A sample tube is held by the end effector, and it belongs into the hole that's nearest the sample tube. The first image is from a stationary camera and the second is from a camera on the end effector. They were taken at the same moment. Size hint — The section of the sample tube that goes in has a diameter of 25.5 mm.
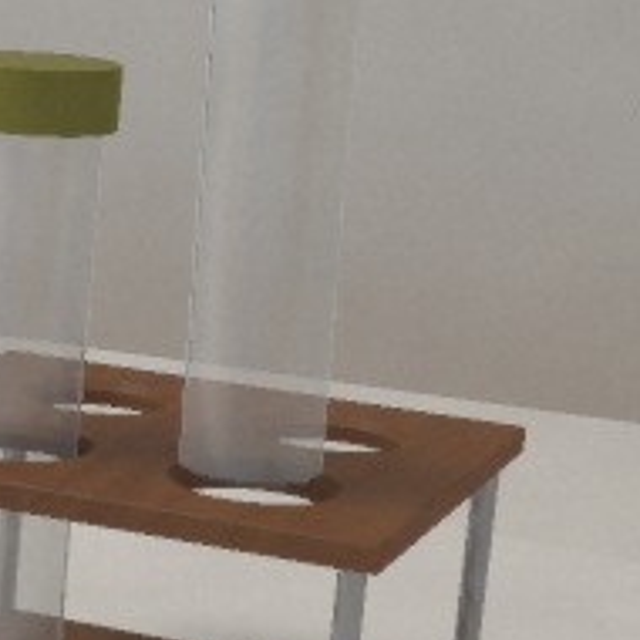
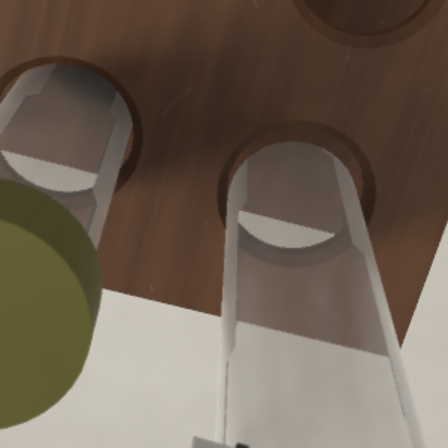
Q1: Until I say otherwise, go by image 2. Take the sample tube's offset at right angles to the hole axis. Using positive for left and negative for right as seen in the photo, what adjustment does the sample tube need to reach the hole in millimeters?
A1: -1 mm
